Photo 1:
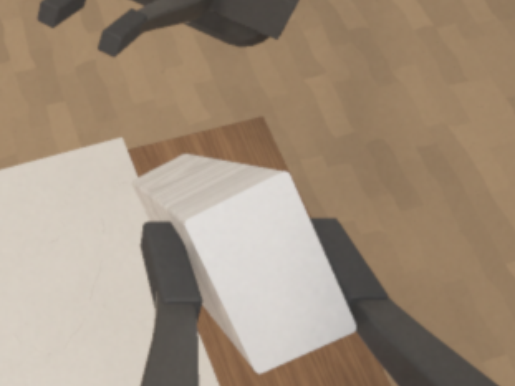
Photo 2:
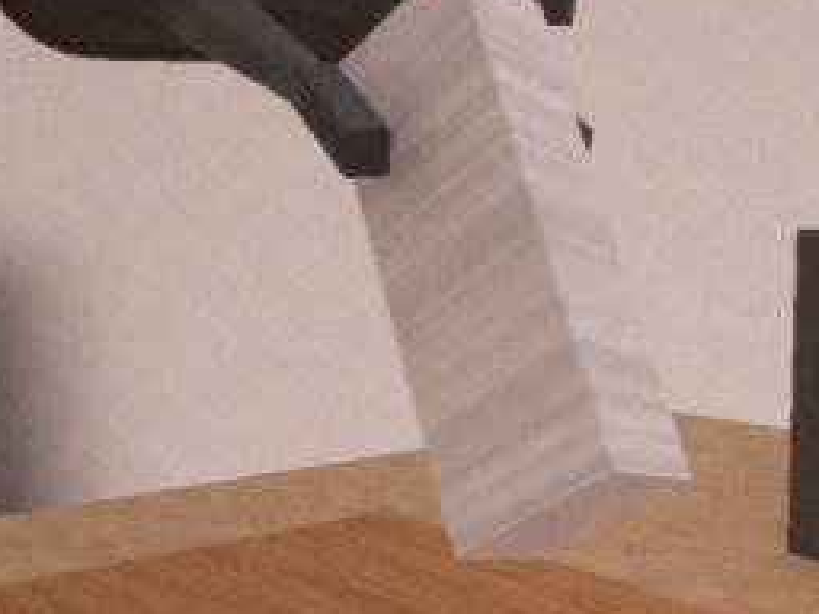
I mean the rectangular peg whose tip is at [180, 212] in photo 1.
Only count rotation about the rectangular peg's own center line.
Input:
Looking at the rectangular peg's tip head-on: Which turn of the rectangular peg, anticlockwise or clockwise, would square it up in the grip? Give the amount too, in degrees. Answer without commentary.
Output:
anticlockwise, 27°
